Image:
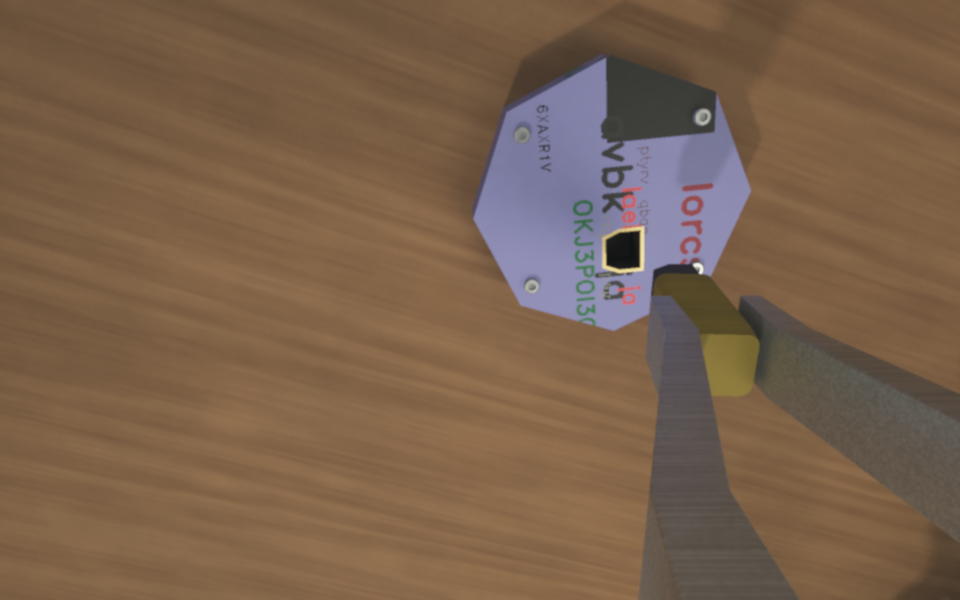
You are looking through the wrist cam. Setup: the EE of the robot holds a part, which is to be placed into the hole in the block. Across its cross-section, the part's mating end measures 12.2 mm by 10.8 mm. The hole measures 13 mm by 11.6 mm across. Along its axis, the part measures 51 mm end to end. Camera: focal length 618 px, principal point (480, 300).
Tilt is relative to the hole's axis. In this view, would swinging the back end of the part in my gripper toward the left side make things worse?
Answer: Yes

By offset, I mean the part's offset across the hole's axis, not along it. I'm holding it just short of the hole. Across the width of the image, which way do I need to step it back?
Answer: To the left.

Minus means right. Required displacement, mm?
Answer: 7 mm

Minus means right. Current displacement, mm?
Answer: -7 mm

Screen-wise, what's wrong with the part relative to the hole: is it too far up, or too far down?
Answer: It's too far down on the screen.

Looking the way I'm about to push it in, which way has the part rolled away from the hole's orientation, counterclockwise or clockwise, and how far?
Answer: Clockwise, 4.7°.
